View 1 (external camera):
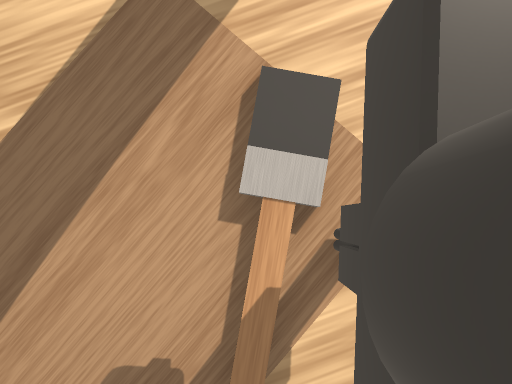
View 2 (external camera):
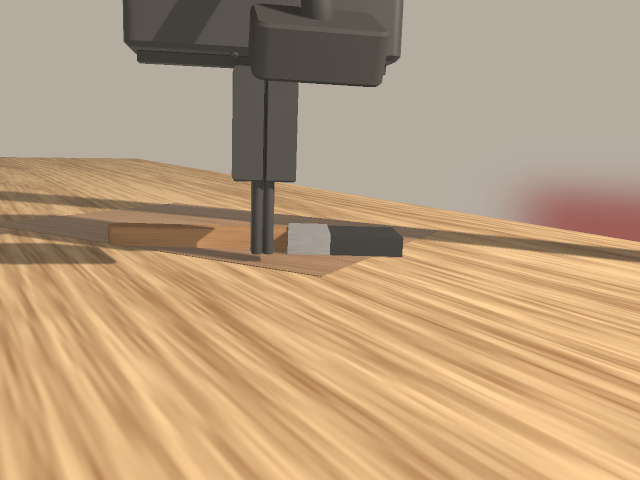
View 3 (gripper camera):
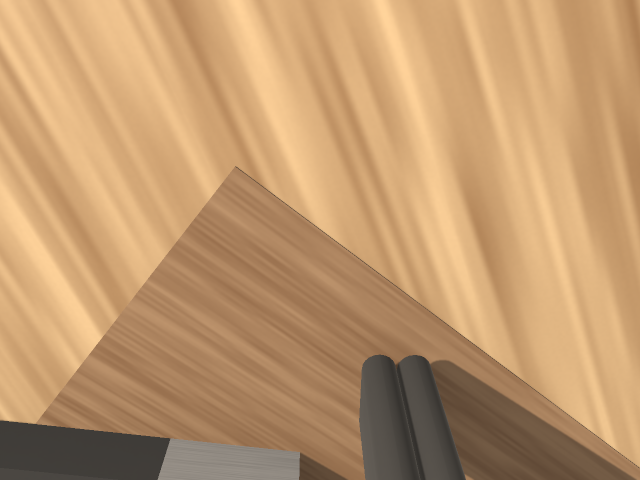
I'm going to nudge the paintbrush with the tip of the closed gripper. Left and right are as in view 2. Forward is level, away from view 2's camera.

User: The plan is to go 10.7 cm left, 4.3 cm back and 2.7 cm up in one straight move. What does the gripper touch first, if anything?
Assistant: Nothing
